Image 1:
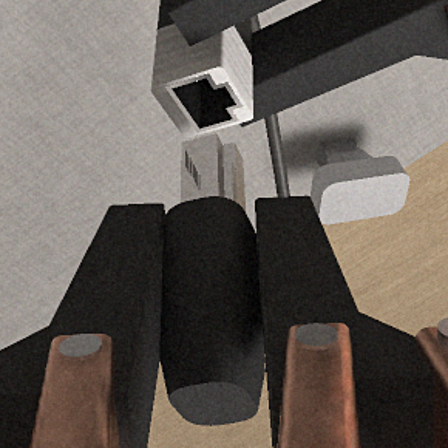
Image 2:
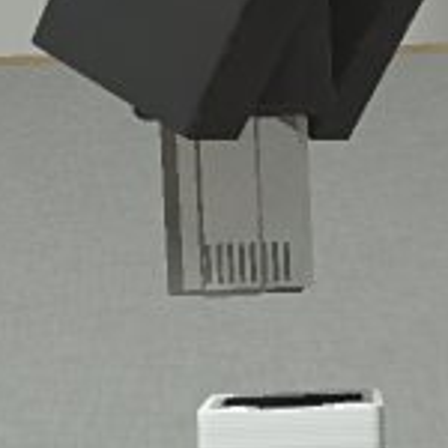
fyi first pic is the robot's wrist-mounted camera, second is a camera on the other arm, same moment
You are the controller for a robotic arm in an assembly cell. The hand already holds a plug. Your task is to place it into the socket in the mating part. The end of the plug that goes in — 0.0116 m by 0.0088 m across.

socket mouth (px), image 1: (202, 104)
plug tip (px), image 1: (209, 156)
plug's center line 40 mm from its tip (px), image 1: (213, 369)
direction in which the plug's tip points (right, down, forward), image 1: [-0.02, -0.70, 0.72]
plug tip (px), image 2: (242, 291)
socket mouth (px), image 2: (292, 400)
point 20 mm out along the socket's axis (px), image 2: (284, 167)
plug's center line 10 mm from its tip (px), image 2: (237, 174)
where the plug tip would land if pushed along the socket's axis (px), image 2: (246, 401)
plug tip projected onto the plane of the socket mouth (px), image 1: (210, 117)

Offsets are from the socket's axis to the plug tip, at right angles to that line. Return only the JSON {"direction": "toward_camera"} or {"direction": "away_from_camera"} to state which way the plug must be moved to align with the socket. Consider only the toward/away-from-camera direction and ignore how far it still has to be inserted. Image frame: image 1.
{"direction": "toward_camera"}

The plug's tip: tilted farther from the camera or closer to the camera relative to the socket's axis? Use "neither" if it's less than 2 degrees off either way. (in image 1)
neither

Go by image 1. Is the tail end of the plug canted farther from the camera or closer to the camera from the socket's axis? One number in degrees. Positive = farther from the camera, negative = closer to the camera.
-1

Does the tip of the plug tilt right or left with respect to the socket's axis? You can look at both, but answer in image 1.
left

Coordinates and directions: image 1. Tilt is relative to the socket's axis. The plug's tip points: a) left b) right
a

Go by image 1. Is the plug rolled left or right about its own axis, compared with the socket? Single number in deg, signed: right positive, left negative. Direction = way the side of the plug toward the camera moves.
6

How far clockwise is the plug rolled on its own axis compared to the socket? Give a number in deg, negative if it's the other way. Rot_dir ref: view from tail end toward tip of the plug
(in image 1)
6
